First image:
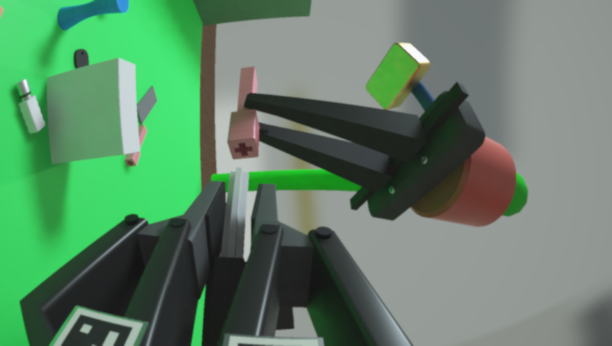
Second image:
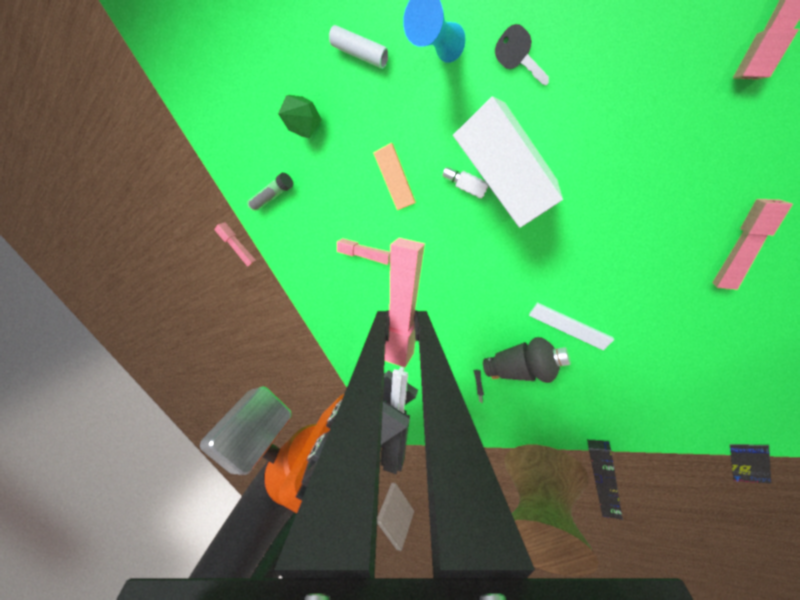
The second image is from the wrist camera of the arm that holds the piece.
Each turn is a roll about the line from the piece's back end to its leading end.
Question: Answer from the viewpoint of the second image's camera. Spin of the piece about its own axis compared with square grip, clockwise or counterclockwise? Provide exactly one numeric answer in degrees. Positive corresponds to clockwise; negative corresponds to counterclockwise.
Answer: 24.0
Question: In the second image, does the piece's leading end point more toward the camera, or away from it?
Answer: Away
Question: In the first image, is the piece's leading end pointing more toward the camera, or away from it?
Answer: Toward
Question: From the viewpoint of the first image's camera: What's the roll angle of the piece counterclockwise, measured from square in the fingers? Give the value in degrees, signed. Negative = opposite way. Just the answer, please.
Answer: 24.0
